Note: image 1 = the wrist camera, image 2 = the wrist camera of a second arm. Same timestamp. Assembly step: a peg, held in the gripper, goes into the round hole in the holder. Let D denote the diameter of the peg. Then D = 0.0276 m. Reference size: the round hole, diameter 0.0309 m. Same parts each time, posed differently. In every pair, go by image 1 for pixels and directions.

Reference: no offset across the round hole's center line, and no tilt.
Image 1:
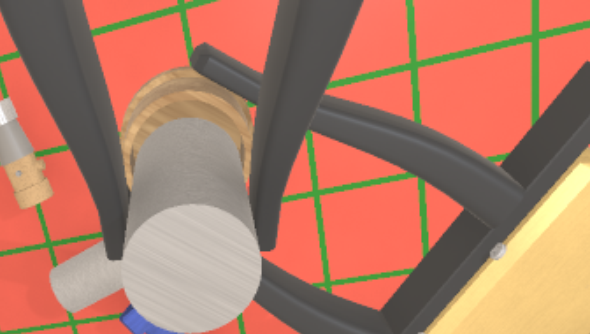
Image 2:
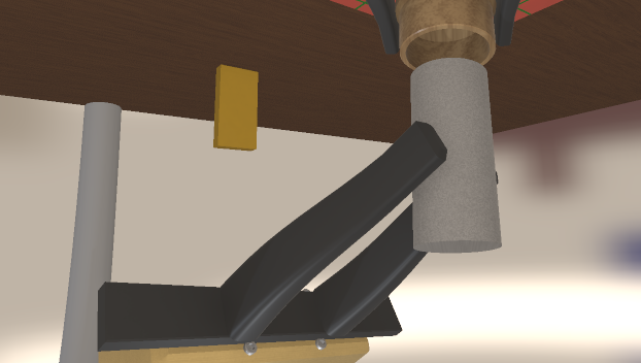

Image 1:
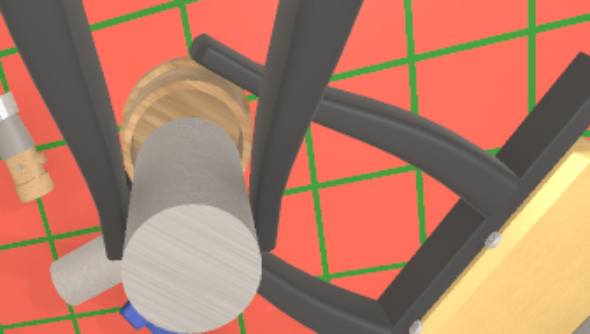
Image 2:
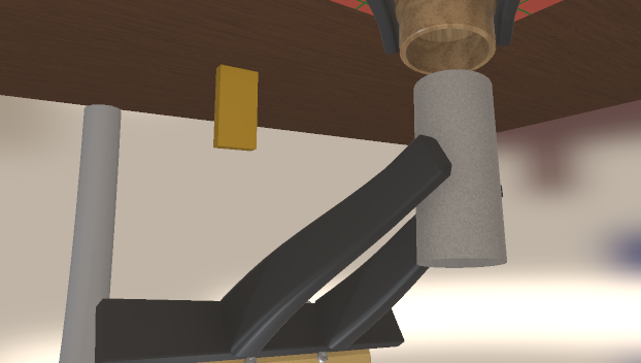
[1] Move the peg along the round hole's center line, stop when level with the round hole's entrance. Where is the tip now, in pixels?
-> [186, 154]

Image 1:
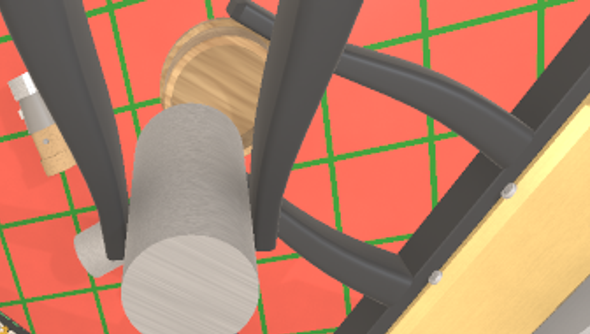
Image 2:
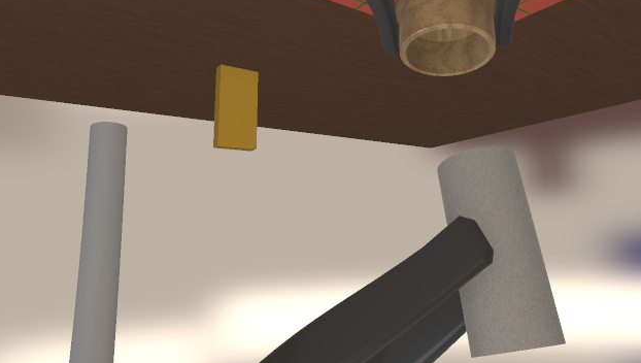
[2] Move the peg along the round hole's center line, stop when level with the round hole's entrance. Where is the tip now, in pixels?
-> [186, 114]

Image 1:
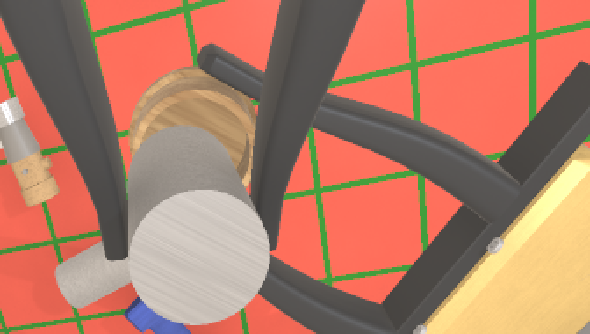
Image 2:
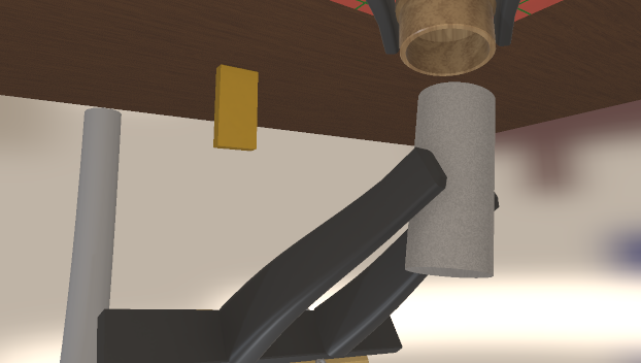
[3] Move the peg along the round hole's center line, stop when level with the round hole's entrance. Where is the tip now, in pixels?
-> [180, 159]
